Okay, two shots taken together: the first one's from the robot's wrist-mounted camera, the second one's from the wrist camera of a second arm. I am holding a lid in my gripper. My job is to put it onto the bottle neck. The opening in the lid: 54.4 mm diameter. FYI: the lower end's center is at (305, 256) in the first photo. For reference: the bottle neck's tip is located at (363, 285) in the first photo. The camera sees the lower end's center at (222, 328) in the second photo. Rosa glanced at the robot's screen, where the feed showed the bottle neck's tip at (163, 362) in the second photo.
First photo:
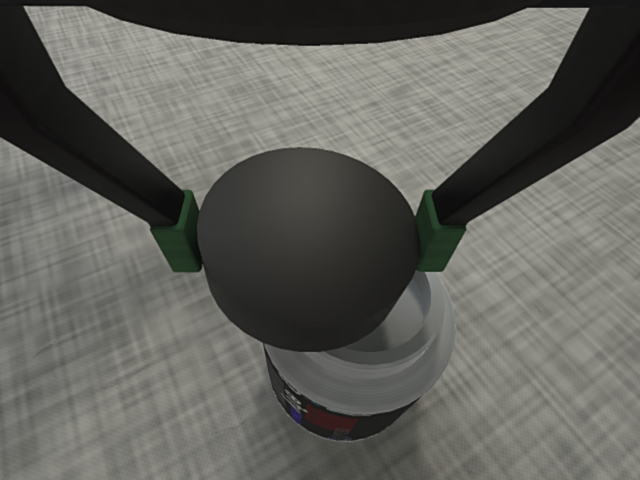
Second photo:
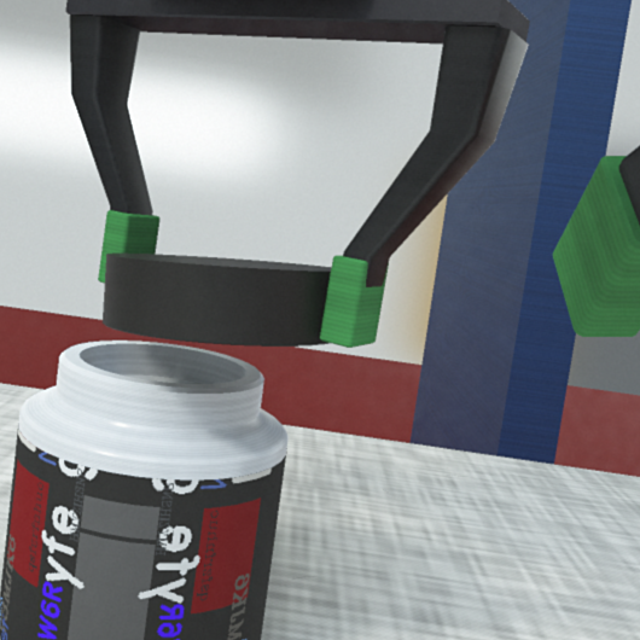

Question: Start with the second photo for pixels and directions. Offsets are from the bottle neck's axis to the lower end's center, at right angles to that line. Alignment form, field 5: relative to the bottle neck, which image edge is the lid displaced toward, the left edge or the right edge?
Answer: Right edge
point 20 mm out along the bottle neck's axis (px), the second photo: (173, 286)
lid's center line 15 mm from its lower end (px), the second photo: (227, 267)
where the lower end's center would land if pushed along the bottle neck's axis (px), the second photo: (216, 380)
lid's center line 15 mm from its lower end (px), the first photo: (311, 225)
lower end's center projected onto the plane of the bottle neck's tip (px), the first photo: (305, 277)
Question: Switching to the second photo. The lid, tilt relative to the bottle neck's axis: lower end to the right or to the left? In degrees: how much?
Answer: right, 3.4°
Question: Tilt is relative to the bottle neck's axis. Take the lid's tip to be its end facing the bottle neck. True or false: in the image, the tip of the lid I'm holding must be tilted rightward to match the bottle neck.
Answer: False
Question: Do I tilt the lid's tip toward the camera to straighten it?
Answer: No.
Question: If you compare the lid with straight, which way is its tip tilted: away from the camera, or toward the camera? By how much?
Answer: Toward the camera, 3.0 degrees
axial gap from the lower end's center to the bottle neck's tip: 12.9 mm
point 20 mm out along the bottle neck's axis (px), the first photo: (373, 251)
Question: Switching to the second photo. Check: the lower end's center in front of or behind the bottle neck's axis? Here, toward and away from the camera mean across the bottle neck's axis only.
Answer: in front
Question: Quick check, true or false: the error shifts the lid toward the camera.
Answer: True
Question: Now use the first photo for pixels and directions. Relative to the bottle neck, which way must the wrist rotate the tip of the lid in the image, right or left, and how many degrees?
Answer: Right, 4.5 degrees
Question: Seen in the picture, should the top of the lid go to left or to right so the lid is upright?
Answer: left
